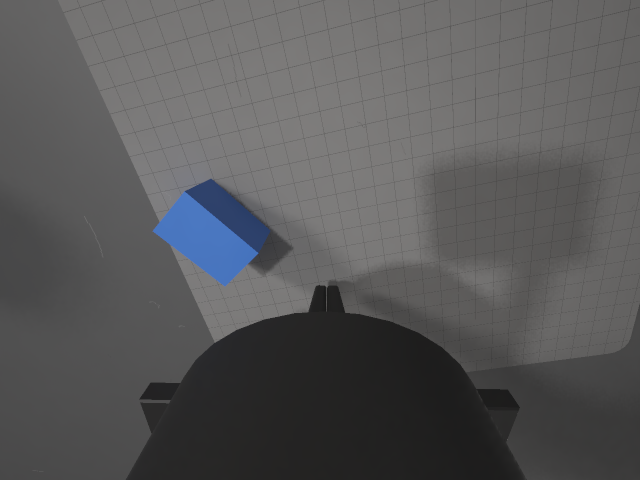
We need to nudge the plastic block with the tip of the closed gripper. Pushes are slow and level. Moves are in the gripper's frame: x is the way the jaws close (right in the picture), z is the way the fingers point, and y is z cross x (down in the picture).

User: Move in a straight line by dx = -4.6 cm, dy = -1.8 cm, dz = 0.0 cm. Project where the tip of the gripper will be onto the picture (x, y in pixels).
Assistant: (228, 256)

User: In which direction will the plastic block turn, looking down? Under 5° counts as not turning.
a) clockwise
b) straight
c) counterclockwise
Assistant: a
